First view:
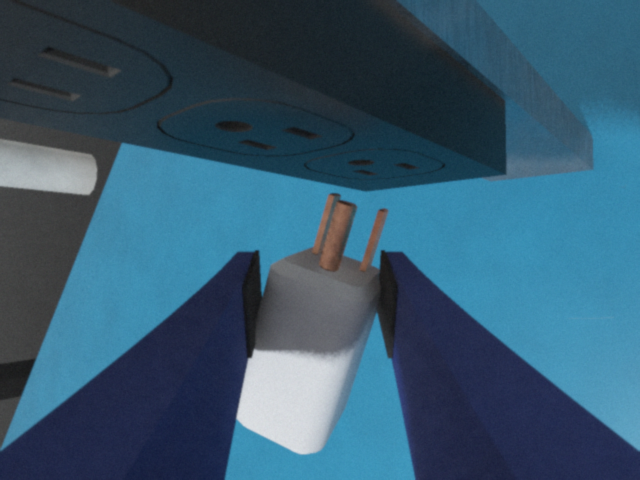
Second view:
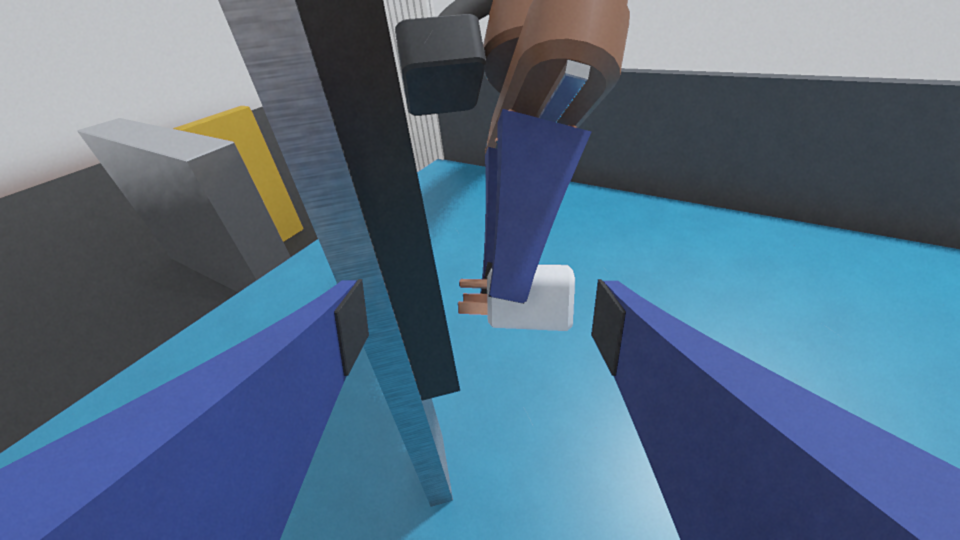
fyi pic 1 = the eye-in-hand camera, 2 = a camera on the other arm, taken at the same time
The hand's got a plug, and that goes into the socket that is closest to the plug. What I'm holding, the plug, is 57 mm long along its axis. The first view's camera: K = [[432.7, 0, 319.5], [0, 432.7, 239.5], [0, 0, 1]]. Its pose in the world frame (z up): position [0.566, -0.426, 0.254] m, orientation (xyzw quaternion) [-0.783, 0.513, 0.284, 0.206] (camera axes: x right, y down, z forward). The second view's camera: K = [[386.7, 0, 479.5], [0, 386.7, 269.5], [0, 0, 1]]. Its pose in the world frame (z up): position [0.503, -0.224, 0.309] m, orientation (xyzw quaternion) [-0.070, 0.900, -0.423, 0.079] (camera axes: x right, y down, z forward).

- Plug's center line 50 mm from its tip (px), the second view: (557, 297)
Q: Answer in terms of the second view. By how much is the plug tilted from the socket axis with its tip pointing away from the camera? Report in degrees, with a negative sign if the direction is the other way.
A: 16
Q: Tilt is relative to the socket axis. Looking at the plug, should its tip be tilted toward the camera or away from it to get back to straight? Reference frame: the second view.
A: toward
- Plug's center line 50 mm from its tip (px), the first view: (298, 389)
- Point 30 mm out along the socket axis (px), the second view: (498, 302)
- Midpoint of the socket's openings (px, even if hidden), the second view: (444, 314)
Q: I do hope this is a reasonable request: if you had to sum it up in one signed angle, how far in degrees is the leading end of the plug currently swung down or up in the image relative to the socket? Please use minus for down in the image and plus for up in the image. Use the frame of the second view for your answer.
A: +14°
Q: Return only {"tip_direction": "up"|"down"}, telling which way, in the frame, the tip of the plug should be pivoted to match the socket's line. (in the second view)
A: {"tip_direction": "down"}
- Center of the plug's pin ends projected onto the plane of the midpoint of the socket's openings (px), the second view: (441, 298)
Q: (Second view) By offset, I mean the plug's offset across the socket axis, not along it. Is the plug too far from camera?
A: No
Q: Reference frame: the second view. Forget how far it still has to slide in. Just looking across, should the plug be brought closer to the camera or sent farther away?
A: farther away
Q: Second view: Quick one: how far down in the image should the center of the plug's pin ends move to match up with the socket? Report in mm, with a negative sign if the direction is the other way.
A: 8.8
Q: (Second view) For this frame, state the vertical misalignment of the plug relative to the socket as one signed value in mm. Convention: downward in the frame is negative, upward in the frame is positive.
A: +8.8 mm
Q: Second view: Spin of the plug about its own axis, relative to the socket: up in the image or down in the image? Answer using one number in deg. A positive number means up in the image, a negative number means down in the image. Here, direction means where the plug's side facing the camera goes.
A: 24
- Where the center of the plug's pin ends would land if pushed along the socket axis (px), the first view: (354, 158)
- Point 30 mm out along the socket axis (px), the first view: (375, 284)
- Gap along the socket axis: 10.2 mm
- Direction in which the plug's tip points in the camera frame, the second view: [-0.99, -0.02, 0.16]
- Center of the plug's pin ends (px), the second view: (460, 293)
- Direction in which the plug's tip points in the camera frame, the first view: [0.27, -0.94, -0.20]
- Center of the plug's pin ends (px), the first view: (354, 201)
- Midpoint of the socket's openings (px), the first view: (374, 166)
